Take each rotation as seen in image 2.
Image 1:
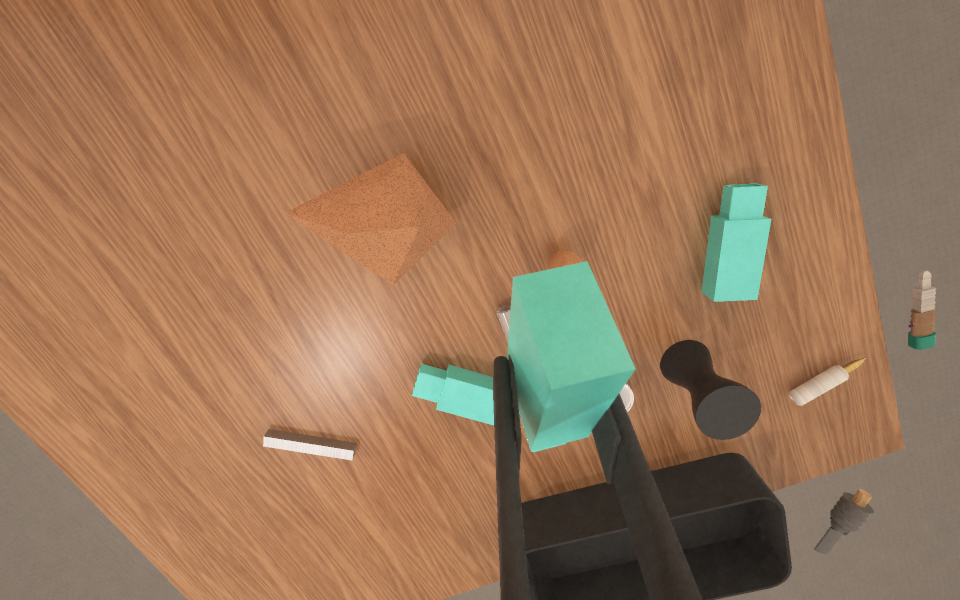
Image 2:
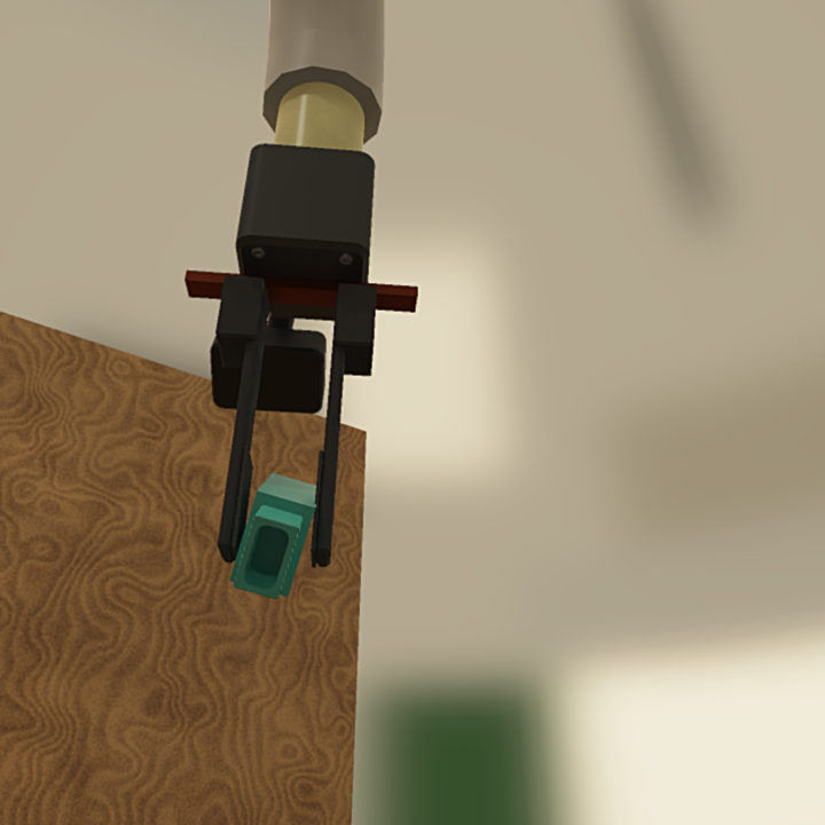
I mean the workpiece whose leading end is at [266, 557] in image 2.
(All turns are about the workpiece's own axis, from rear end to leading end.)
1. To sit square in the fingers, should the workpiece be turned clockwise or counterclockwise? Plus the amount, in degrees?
Counterclockwise, 14°
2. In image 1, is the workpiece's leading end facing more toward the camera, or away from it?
Away
